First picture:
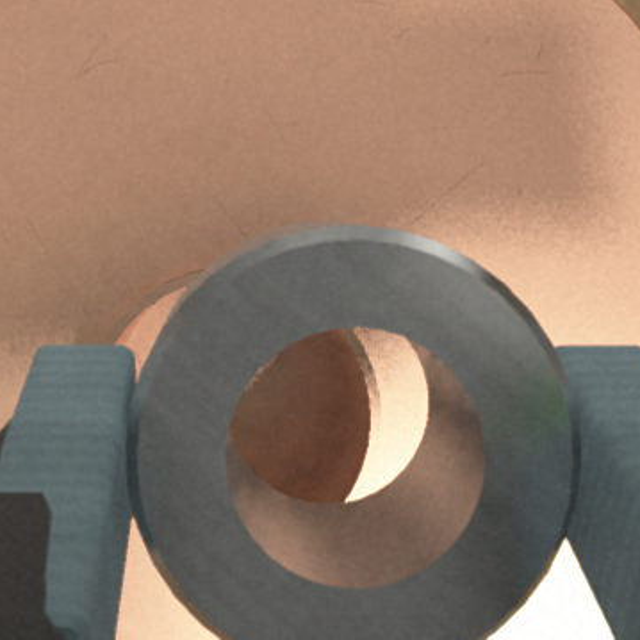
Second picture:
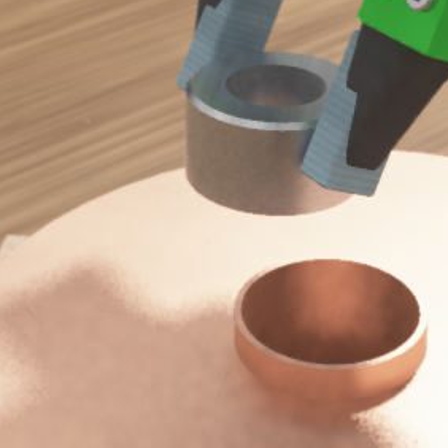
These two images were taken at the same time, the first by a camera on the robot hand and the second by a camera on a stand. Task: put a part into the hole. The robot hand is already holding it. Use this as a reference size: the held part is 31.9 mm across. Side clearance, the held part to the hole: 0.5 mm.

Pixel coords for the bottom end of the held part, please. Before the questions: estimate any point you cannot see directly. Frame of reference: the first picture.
(326, 401)

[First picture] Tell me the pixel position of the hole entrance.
(232, 418)

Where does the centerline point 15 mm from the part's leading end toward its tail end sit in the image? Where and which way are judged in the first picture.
(351, 449)

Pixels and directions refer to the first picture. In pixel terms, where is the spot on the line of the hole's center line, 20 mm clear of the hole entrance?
(233, 458)

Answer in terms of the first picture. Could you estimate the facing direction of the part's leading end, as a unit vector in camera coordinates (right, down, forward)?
[0.00, 0.01, 1.00]

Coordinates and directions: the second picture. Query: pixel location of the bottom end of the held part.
(273, 171)

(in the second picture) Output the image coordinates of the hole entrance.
(330, 308)

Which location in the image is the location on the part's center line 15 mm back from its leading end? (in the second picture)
(275, 95)

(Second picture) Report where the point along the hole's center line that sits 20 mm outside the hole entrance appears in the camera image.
(329, 213)

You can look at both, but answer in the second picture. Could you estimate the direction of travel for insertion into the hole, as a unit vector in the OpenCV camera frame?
[0.04, 0.95, 0.31]

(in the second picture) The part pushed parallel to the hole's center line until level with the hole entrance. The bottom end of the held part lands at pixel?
(275, 298)

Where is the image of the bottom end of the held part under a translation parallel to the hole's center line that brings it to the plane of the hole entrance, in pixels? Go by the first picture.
(301, 363)

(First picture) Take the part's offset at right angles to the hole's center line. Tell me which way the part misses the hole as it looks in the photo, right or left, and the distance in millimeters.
Right, 8 millimeters

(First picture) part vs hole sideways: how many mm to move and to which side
8 mm, left

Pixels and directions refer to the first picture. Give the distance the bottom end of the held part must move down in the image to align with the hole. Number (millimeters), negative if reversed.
6

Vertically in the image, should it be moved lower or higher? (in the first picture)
Lower

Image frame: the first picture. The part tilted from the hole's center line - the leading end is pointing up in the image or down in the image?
Up

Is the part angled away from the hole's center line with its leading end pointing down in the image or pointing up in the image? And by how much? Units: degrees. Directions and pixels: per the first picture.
Up, 3°
